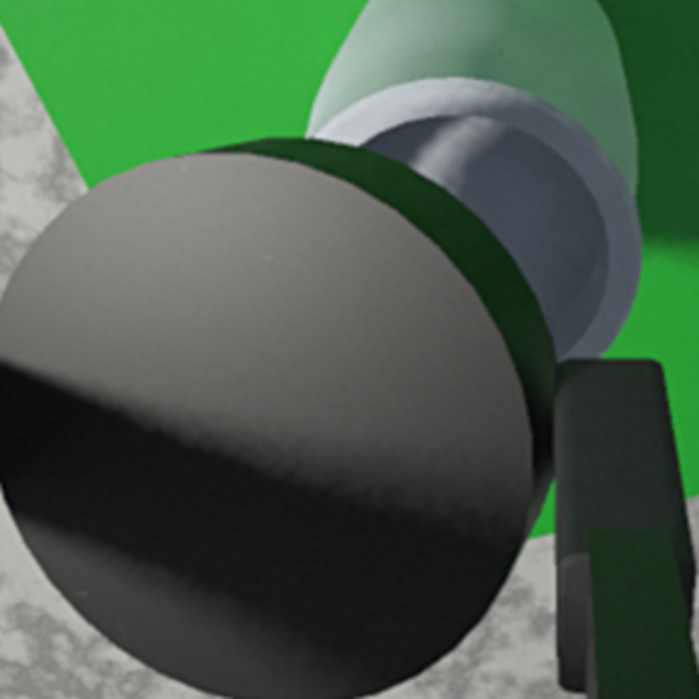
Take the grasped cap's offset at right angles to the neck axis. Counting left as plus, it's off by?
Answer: 14 mm
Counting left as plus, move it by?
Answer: -14 mm
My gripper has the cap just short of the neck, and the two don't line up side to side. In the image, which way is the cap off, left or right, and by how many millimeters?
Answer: Left, 14 mm
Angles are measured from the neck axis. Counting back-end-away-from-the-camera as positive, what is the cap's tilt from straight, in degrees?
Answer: -10 degrees
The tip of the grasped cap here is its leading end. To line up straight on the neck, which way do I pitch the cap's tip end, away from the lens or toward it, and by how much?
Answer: Toward the lens, 10°
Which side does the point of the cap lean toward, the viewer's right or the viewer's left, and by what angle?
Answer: The viewer's right, 14°
